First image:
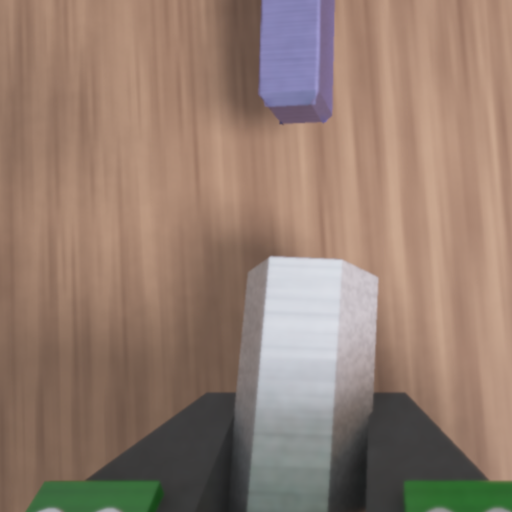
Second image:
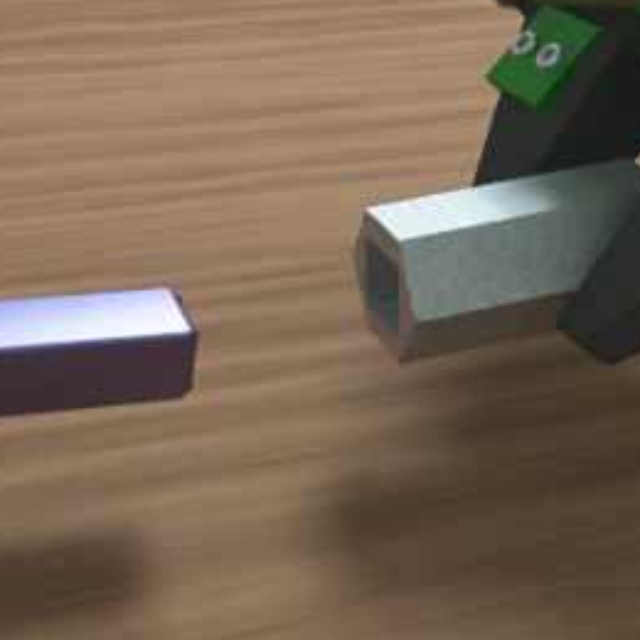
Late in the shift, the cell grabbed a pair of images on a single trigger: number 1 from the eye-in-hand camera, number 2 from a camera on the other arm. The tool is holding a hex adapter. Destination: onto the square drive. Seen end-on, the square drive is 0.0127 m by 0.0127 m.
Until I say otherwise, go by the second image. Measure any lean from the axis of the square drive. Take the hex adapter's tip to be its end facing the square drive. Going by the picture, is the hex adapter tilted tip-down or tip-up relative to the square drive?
tip-down
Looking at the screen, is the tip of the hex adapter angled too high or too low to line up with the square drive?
Too low
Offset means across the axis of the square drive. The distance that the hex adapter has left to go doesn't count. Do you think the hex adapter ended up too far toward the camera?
No
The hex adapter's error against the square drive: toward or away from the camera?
Away
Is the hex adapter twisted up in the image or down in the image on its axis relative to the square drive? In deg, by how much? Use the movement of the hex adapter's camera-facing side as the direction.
8 deg up
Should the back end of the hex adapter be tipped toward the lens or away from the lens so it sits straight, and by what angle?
Away from the lens, 5°
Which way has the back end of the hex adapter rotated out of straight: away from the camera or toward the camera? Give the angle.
Toward the camera, 5°
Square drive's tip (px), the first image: (296, 114)
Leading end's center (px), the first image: (313, 273)
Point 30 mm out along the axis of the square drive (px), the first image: (292, 257)
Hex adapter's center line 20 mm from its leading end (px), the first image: (306, 376)
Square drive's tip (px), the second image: (187, 342)
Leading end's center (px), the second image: (381, 286)
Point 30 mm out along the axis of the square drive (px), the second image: (368, 325)
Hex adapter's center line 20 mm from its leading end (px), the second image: (496, 263)
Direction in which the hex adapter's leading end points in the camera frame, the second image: [-0.97, 0.19, -0.16]
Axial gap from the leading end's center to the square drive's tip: 34 mm
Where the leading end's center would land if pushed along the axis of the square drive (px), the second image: (179, 303)
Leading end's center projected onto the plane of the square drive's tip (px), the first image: (317, 106)
